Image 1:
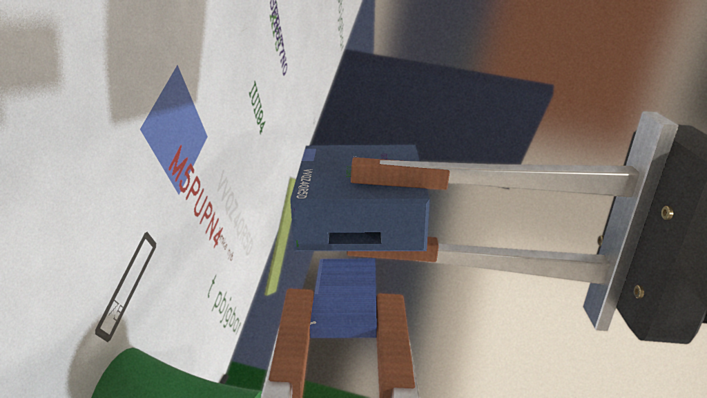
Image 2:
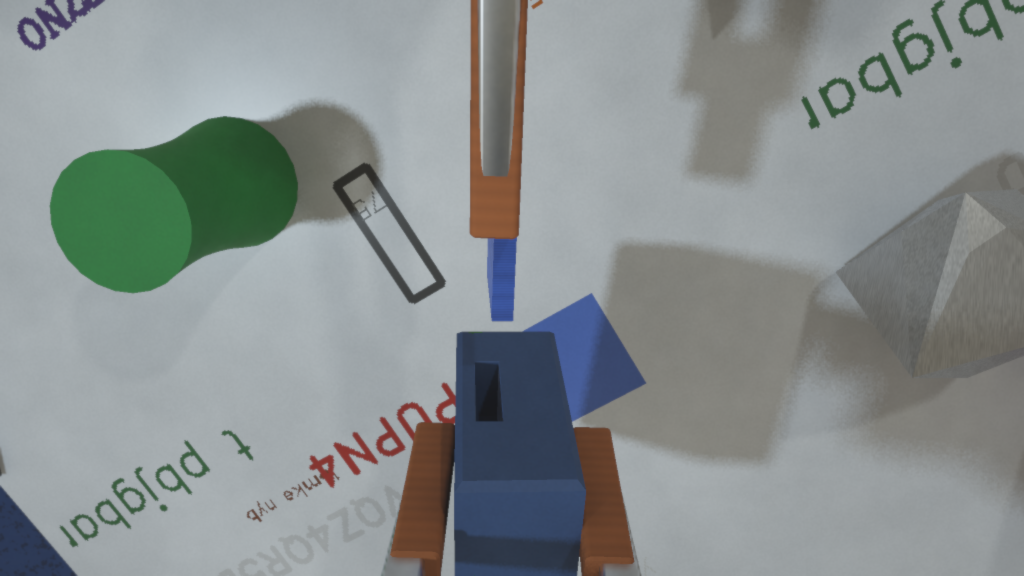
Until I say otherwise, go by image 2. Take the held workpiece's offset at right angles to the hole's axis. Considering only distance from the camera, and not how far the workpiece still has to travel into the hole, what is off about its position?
It is too far from the camera
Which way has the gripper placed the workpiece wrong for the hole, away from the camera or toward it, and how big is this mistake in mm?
Away from the camera, 2 mm.
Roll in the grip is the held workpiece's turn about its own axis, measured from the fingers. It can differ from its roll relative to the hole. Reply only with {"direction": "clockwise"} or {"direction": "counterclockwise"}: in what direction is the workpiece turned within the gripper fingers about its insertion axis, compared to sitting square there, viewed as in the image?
{"direction": "counterclockwise"}
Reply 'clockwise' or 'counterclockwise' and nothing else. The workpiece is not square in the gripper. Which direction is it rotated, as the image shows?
counterclockwise
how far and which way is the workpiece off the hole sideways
2 mm right
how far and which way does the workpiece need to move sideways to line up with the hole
2 mm left
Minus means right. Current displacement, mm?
-2 mm
